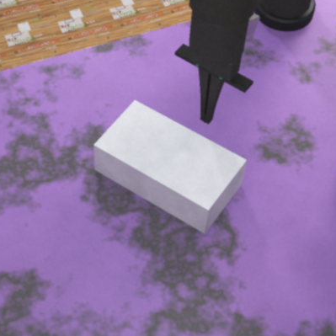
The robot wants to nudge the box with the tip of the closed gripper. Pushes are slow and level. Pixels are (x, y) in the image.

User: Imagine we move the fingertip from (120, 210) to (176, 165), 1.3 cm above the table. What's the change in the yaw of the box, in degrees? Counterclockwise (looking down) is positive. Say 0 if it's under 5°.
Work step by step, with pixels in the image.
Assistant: In the image, it goes mostly right.
The center of mass is at (168, 165). Projected to the push's height, it's at (168, 171).
The push's line passes through the center of mass.
Pushing right, through the center of mass, slides it with almost no turn.
Answer: 0
